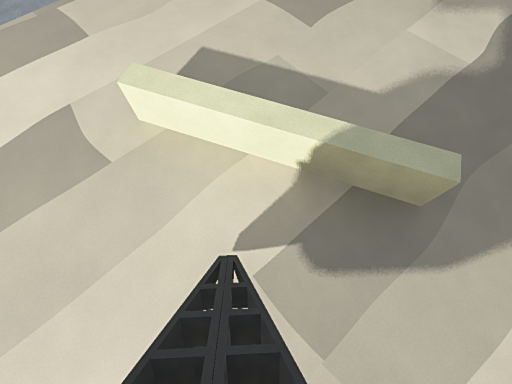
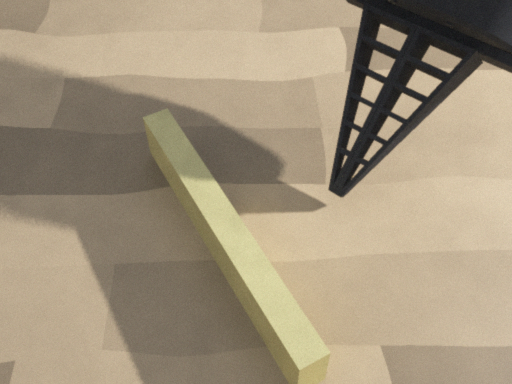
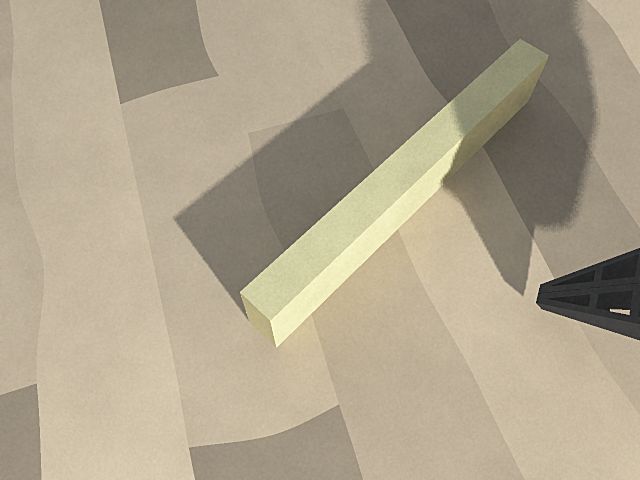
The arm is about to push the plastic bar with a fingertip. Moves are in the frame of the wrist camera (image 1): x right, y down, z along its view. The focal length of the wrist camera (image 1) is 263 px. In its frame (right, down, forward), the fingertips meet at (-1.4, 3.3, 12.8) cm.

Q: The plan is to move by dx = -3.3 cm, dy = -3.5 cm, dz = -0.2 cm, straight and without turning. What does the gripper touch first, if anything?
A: Nothing

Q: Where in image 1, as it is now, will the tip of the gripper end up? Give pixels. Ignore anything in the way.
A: (159, 188)
